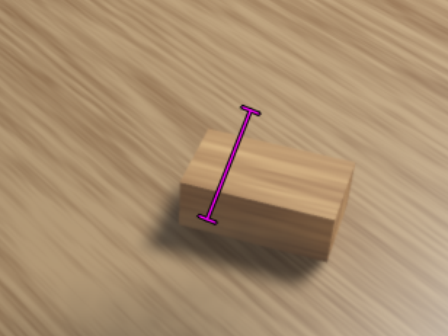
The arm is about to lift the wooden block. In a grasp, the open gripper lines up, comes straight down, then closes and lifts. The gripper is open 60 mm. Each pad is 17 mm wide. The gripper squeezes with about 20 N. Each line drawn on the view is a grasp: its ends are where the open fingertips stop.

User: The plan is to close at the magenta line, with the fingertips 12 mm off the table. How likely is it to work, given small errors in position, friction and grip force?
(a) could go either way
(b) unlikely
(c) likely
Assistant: c
